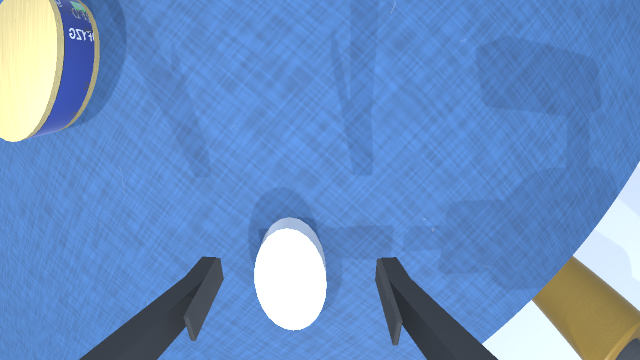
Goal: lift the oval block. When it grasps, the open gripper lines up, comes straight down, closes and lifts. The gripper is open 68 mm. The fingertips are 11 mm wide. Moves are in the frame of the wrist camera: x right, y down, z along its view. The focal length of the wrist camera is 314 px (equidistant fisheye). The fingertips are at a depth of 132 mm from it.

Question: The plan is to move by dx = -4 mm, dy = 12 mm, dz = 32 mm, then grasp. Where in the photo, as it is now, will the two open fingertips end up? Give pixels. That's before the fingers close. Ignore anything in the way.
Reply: [233, 274] and [357, 275]

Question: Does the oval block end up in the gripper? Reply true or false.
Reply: true

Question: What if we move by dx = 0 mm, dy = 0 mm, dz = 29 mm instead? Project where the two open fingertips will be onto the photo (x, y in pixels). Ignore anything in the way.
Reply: [238, 253] and [366, 254]

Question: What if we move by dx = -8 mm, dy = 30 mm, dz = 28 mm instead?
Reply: [227, 304] and [350, 307]

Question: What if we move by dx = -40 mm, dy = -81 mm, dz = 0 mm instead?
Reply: [146, 93] and [283, 82]
